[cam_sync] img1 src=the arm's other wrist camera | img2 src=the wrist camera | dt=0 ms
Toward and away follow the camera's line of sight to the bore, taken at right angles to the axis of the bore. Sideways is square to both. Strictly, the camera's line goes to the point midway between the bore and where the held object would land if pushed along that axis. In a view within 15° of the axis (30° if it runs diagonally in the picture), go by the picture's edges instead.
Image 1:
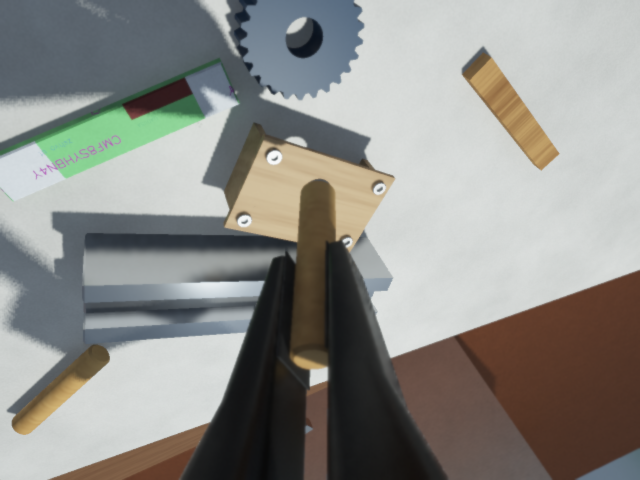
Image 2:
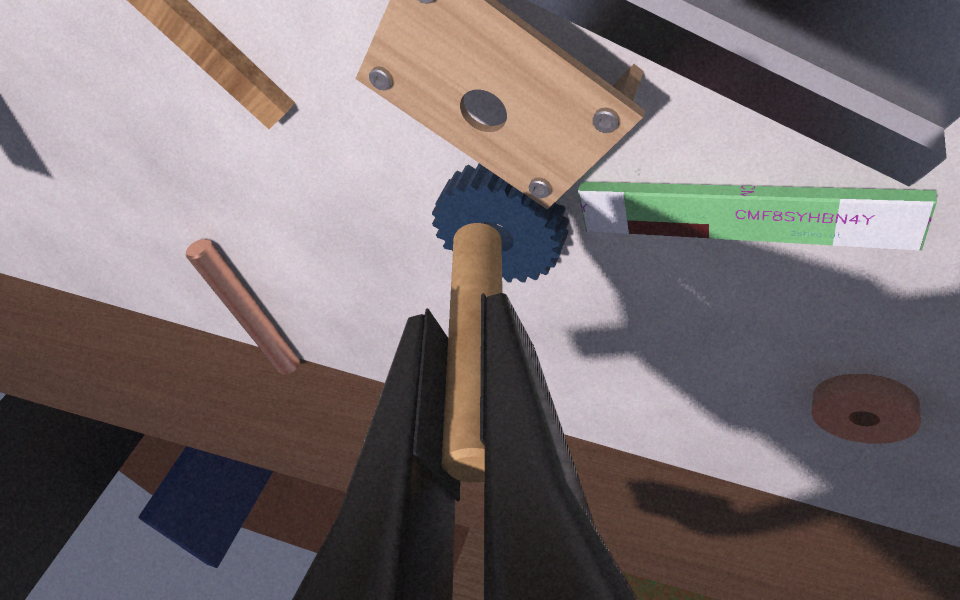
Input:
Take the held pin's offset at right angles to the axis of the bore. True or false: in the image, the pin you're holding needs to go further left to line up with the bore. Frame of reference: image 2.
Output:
True

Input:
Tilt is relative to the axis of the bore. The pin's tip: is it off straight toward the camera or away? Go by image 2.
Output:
Away, by 13°.

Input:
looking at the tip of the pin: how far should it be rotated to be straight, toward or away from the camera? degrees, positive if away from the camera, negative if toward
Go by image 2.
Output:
-13°

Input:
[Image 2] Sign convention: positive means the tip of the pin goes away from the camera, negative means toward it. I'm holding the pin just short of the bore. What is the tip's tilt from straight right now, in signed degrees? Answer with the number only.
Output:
13

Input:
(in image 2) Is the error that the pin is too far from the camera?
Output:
Yes

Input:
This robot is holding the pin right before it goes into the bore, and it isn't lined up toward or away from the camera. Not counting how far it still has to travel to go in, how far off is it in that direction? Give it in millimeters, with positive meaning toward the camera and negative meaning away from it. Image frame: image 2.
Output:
-13 mm

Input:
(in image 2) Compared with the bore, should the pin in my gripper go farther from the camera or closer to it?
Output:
It should go closer to the camera.

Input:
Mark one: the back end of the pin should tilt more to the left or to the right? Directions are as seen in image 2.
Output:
left

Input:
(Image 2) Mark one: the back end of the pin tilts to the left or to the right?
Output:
right

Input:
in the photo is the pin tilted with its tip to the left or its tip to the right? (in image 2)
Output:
left
